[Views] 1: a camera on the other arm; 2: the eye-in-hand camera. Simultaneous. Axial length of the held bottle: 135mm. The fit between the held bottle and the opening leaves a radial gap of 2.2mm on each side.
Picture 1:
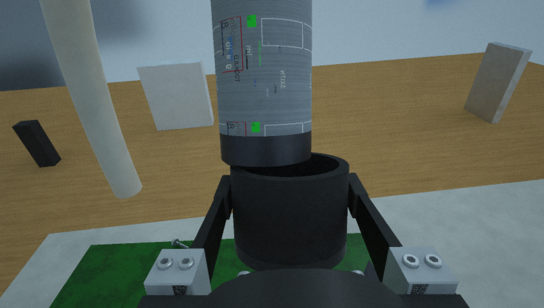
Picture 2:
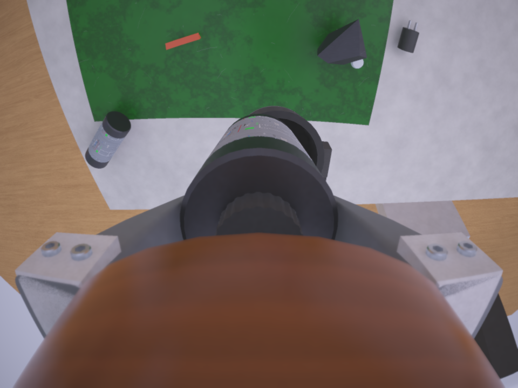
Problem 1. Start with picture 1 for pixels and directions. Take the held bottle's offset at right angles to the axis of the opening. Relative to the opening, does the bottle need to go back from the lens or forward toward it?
Forward toward the lens, 5.3 mm.
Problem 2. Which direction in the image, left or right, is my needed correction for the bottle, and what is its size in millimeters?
Right, 14.1 mm
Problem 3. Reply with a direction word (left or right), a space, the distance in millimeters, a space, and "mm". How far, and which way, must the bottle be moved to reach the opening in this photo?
right 14.1 mm
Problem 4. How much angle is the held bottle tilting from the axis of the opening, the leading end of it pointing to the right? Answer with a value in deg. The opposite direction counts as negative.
0
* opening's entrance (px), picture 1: (288, 162)
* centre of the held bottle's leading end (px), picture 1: (266, 158)
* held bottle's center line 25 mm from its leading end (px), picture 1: (265, 119)
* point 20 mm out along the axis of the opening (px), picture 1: (288, 130)
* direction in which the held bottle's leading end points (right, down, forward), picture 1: [0.03, 0.98, 0.20]
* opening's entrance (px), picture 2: (277, 158)
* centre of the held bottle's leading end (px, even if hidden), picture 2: (259, 151)
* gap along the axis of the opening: 1.6 mm
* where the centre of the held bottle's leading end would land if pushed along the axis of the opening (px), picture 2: (259, 151)
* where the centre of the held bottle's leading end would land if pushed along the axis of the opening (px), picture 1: (266, 161)
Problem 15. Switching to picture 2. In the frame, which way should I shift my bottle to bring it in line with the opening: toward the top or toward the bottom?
bottom
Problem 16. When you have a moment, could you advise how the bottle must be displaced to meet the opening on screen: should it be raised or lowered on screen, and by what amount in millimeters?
Lowered, 5.8 mm
